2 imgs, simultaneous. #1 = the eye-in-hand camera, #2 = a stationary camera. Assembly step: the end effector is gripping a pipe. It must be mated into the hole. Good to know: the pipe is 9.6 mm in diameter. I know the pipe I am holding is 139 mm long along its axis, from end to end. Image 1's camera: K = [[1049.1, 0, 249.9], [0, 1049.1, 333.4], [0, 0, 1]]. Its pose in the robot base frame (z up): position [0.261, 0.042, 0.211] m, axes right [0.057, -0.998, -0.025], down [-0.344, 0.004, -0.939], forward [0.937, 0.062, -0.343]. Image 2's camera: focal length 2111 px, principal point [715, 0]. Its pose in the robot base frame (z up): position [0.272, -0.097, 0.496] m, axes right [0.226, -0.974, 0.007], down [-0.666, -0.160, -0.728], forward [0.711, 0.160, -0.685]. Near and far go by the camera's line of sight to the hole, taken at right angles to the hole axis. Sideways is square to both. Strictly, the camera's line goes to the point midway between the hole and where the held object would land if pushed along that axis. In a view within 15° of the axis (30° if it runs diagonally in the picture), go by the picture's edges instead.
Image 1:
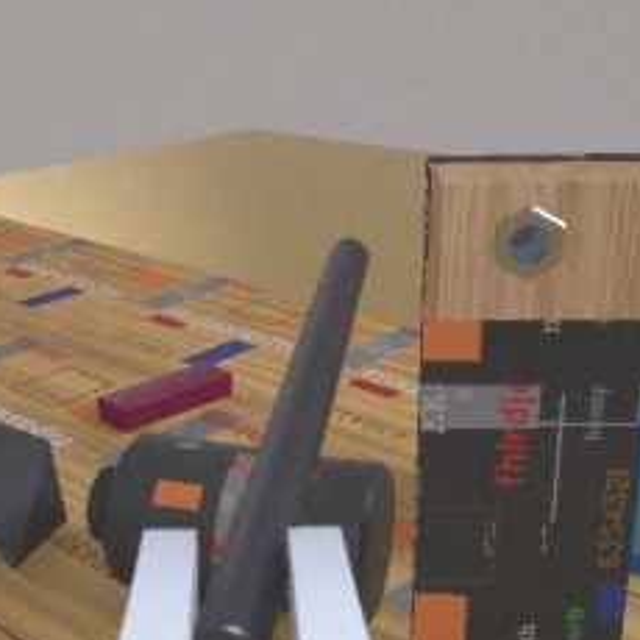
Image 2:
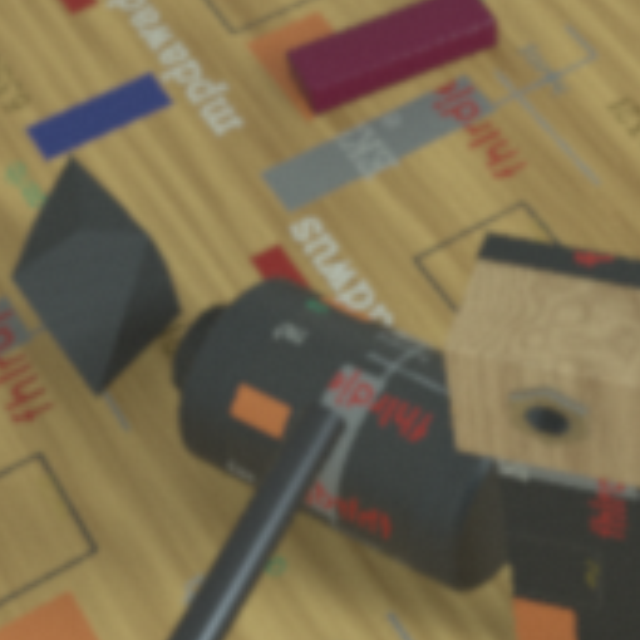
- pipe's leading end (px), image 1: [349, 257]
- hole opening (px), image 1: [530, 244]
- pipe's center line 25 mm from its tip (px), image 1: [337, 297]
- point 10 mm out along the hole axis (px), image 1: [538, 256]
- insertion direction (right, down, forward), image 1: [0.06, -0.34, 0.94]
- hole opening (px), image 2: [547, 420]
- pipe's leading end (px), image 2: [325, 416]
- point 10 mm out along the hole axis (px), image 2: [533, 461]
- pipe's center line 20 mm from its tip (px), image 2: [277, 499]
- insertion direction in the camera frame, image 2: [0.23, -0.67, 0.71]
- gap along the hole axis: 9.2 mm
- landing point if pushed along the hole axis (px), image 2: [342, 380]
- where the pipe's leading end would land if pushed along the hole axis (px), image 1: [348, 247]
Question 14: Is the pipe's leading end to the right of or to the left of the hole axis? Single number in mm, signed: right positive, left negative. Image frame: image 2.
-41.8
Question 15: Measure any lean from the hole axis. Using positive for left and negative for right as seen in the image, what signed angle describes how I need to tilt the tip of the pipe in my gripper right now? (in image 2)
6°
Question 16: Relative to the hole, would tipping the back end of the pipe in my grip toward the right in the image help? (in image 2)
Yes
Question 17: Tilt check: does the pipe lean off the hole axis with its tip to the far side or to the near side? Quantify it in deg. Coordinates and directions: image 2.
6° to the near side
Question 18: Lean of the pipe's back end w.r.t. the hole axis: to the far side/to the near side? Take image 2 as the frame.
far side
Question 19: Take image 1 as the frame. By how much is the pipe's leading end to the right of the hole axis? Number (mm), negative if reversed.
-40.2
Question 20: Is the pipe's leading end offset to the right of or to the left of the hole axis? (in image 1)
left
